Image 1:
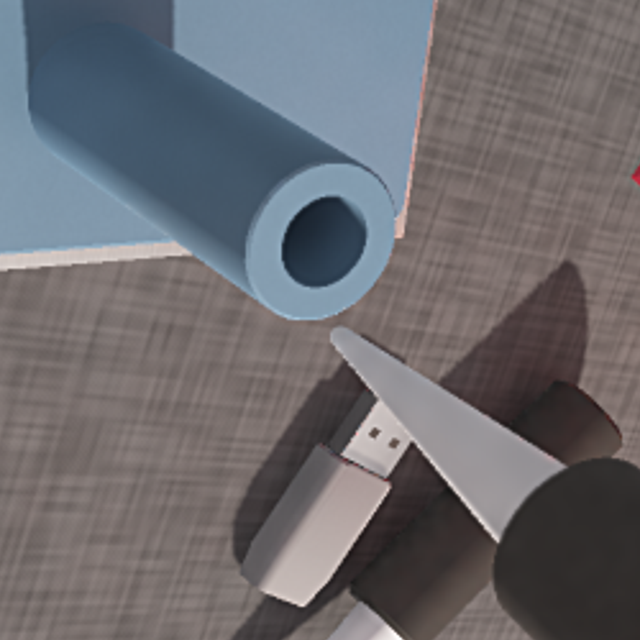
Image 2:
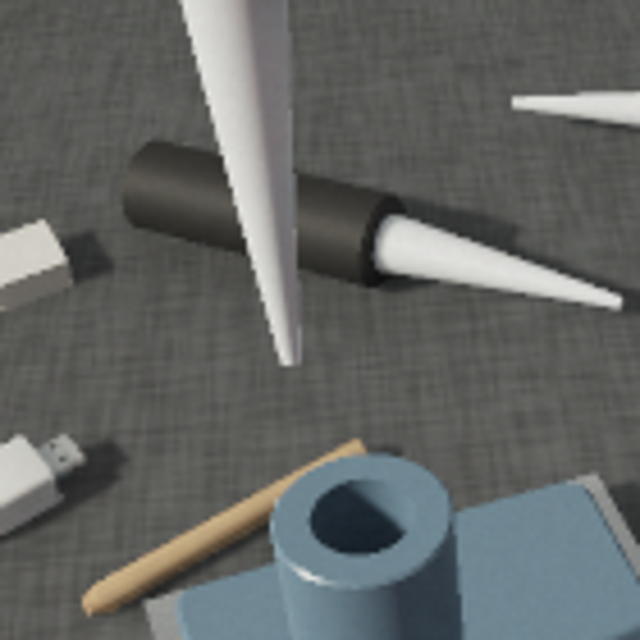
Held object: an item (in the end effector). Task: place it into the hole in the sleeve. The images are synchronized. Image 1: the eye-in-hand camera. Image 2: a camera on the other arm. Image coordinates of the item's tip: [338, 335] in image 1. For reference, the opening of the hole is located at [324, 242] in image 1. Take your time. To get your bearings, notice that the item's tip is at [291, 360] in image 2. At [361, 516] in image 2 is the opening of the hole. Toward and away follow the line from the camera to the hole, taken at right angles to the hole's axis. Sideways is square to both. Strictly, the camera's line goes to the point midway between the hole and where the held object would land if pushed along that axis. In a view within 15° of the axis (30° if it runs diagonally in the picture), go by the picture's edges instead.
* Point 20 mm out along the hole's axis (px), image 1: [426, 308]
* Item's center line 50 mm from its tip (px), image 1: [592, 556]
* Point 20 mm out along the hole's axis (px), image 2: [343, 378]
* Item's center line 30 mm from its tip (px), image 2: [250, 103]
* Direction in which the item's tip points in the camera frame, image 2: [0.01, 0.75, 0.66]
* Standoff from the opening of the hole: 16.7 mm
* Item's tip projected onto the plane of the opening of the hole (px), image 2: [309, 473]
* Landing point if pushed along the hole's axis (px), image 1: [256, 277]

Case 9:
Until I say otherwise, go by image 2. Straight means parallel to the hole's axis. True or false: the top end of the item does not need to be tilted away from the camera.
True

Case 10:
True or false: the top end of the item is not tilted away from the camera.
False

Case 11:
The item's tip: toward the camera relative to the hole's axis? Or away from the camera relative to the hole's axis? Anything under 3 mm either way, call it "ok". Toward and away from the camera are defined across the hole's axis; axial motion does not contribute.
Away

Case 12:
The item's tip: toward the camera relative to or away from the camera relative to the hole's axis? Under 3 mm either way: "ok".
Away

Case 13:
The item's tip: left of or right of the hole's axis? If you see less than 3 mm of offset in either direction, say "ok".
Left

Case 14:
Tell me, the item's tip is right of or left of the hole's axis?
Left
